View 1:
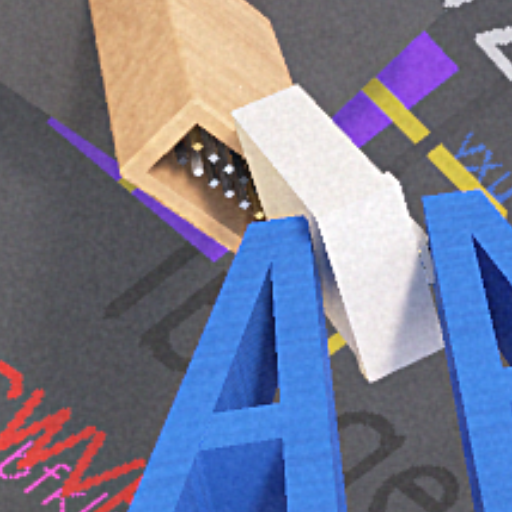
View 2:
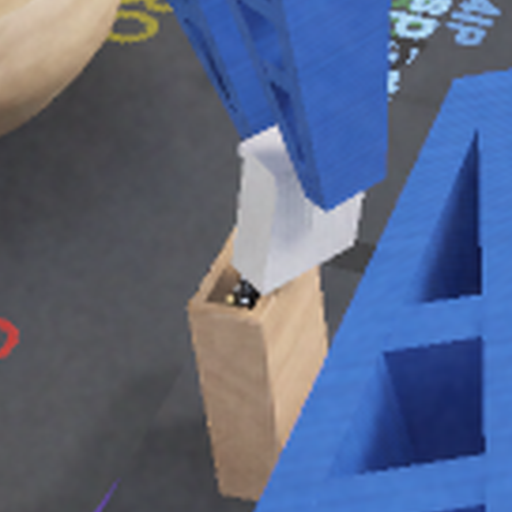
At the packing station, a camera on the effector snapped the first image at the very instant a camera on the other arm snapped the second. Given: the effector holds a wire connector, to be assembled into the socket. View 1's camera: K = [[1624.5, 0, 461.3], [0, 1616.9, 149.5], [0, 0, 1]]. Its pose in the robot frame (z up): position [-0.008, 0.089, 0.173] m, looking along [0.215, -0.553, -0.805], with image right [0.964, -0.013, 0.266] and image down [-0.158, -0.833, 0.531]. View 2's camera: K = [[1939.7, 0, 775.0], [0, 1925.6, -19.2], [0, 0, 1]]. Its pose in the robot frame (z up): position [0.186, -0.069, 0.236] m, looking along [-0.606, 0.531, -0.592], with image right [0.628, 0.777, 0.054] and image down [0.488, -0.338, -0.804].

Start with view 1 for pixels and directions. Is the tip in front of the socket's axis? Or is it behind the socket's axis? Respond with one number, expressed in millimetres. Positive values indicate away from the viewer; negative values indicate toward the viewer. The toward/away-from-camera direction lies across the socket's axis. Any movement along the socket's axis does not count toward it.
-3.2
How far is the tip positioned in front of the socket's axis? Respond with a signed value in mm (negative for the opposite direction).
3.2
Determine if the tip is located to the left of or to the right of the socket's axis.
right
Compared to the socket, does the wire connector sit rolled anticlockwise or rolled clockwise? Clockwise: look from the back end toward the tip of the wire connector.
clockwise
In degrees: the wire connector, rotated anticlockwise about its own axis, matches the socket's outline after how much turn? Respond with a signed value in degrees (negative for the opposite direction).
30.6
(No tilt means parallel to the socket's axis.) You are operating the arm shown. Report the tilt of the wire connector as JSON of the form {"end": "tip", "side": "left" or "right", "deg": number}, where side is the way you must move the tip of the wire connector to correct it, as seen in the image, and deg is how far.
{"end": "tip", "side": "right", "deg": 10.6}
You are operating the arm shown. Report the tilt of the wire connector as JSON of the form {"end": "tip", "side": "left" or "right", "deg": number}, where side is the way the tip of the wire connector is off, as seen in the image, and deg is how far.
{"end": "tip", "side": "left", "deg": 10.6}
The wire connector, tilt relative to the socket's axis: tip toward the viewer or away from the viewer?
away
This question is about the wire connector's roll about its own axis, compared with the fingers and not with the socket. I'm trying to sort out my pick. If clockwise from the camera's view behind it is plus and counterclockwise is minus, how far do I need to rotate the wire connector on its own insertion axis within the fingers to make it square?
7.4°
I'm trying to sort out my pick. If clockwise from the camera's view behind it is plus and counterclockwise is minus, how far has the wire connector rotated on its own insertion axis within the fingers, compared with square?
-7.4°
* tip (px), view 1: [285, 166]
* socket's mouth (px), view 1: [231, 190]
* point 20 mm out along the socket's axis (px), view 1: [268, 322]
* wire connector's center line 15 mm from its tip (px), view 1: [345, 238]
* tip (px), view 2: [293, 256]
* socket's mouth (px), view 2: [251, 265]
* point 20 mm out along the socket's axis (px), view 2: [235, 154]
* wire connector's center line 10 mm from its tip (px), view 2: [300, 205]
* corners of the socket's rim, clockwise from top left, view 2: [250, 223], [296, 231], [253, 310], [204, 301]
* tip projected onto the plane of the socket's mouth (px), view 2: [295, 274]
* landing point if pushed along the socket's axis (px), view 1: [279, 147]
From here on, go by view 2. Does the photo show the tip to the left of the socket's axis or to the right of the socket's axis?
right
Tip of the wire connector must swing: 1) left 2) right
2
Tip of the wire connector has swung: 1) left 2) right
1
